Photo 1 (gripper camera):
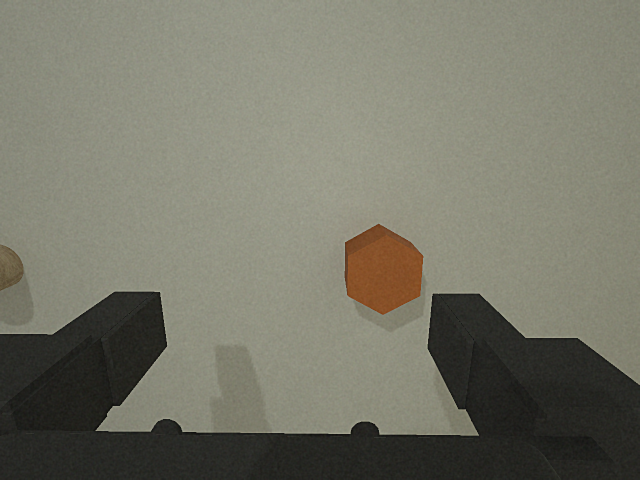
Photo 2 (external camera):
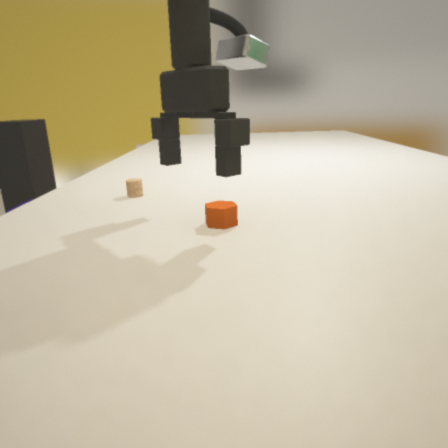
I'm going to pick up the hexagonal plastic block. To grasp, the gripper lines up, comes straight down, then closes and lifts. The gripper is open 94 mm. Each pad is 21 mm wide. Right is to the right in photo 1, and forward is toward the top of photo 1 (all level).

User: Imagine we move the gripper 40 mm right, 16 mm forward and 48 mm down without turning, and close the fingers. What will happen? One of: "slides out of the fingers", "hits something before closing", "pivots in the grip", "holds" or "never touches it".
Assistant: holds
